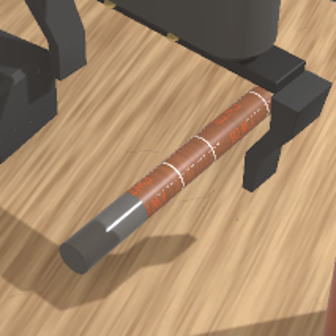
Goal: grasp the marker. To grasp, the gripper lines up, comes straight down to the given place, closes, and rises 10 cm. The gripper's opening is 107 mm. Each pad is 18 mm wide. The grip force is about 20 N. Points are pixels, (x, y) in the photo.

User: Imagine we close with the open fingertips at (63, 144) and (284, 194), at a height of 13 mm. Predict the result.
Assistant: It slips out of the fingers as they lift.
